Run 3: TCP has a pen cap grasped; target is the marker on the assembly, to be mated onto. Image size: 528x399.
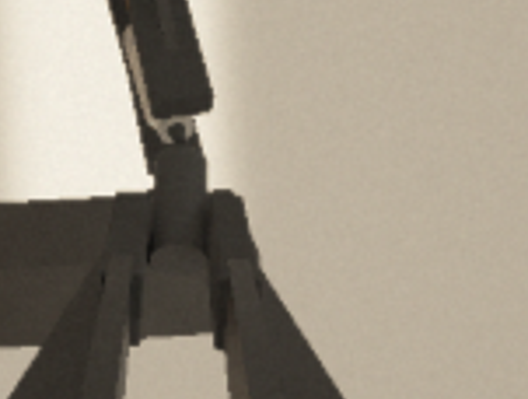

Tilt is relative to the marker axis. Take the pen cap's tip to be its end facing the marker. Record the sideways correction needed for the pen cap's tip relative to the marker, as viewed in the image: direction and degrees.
Left, 14°

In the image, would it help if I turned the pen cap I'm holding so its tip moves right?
No

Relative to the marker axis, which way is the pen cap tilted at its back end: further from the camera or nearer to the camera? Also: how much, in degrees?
Further, 4°

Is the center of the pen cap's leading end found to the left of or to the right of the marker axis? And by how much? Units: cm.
Left, 0.12 cm

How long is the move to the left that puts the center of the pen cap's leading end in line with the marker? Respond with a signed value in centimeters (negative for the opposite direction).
-0.12
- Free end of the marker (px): (180, 142)
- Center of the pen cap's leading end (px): (181, 161)
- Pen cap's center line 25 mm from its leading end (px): (179, 244)
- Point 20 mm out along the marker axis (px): (197, 199)
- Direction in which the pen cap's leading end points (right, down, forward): [0.04, -0.74, 0.67]
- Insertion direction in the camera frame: [-0.19, -0.64, 0.74]
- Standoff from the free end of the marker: 0.43 cm
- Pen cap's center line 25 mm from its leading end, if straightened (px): (203, 234)
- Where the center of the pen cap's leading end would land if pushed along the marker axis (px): (177, 149)
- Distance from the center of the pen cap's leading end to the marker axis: 0.24 cm
